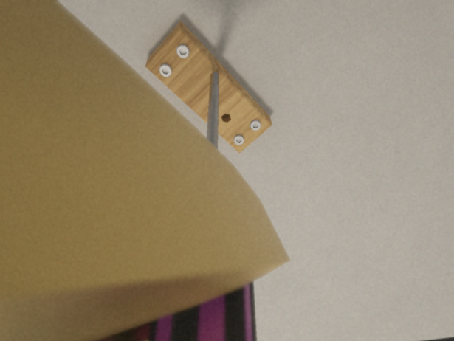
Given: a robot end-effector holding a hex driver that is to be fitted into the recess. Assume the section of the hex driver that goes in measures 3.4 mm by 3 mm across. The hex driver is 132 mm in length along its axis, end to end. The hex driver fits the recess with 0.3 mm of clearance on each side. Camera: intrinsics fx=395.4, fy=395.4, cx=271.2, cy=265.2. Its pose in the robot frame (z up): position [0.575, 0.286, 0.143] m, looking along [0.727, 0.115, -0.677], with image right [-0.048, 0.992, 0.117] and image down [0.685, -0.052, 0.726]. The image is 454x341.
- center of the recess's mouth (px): [226, 118]
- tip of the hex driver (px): [214, 75]
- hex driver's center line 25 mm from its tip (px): [213, 109]
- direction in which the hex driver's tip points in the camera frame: [-0.08, -0.76, 0.65]
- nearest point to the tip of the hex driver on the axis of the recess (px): [226, 121]
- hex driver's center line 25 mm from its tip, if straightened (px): [216, 106]
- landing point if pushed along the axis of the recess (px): [214, 72]
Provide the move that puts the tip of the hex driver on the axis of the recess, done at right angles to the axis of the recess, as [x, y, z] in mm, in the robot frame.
[17.8, 3.7, 0.0]
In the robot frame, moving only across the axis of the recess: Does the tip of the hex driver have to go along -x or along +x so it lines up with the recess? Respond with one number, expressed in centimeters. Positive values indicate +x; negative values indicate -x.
1.78
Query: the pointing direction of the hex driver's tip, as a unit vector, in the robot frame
[-0.04, 0.04, -1.00]
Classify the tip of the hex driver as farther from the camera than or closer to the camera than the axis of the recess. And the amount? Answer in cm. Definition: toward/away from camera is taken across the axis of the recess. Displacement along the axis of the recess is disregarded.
1.79 cm closer
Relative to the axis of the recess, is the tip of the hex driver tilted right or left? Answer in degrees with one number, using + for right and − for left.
2
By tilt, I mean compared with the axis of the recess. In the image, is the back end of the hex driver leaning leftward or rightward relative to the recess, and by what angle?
Leftward, 2°
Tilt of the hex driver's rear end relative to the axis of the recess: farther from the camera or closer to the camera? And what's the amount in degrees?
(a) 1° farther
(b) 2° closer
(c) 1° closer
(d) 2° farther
d
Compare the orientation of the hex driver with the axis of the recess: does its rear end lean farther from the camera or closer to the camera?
farther
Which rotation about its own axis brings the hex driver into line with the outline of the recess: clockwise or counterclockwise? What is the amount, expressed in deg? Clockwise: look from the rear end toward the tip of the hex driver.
Unclear from this view: probably between 18° clockwise and 12° counterclockwise. A closer look or another angle would help.
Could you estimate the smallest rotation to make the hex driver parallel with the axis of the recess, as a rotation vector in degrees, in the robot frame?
[-2, -2, 0]
